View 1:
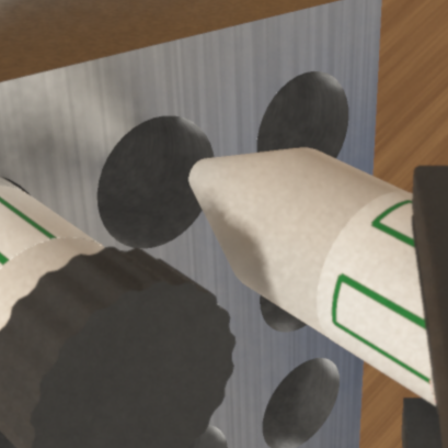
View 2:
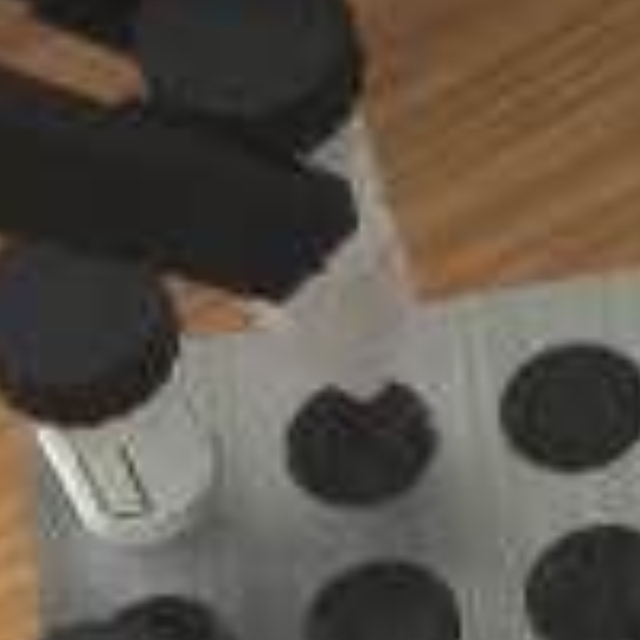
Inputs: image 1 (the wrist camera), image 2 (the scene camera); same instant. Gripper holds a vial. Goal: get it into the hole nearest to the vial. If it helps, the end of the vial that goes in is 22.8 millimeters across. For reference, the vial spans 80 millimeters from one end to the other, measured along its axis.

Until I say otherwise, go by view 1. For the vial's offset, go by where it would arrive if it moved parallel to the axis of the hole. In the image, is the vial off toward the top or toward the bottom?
Top

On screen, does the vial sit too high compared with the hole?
Yes

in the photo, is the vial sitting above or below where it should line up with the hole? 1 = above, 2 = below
1
